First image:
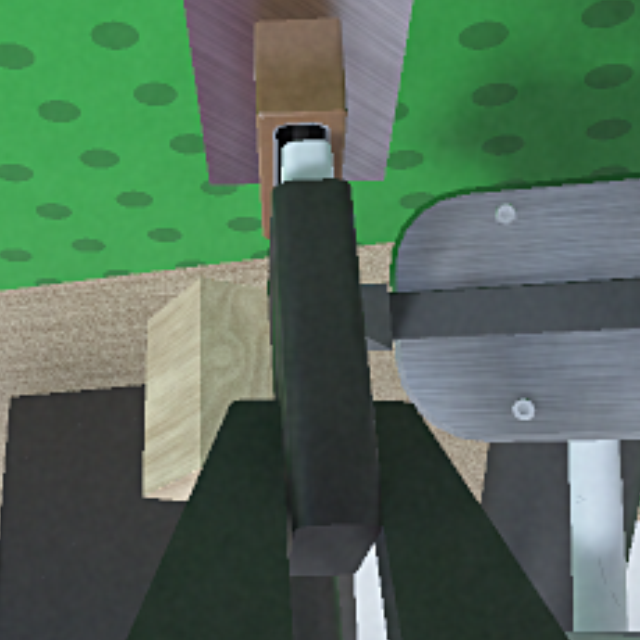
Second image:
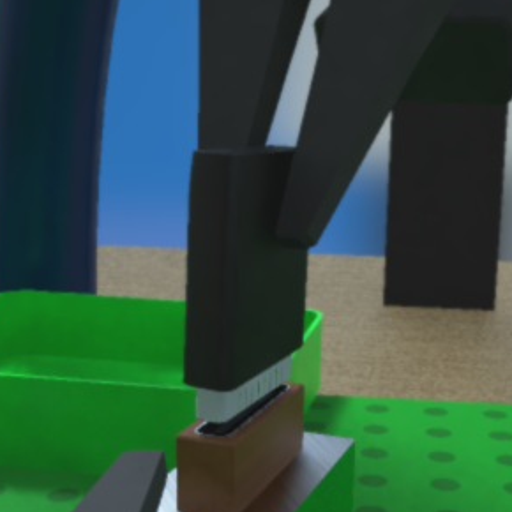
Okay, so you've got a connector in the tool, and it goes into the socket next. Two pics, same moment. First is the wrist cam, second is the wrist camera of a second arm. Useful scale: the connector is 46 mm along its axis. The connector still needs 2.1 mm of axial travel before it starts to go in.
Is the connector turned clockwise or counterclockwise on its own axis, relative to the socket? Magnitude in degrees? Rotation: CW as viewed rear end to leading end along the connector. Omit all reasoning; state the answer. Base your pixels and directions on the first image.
Clockwise, 2°
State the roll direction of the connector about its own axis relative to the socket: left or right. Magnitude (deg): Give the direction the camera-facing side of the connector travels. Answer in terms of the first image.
Right, 2°
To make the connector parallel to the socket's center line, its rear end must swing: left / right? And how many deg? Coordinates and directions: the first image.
Left, 2°
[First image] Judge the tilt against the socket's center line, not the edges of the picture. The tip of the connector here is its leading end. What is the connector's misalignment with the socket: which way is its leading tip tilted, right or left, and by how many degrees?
Left, 2 degrees
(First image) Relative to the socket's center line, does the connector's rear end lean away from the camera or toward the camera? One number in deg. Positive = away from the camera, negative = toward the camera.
0
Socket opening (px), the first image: (300, 183)
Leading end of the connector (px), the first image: (301, 197)
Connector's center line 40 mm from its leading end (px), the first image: (324, 496)
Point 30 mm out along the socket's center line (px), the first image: (309, 398)
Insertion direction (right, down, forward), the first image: [0.02, -0.89, 0.45]
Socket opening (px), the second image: (245, 407)
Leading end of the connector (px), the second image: (246, 396)
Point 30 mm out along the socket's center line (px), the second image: (247, 251)
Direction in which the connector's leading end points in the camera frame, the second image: [-0.06, 0.98, 0.20]
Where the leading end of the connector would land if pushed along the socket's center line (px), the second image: (246, 407)
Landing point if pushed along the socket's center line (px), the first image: (301, 183)
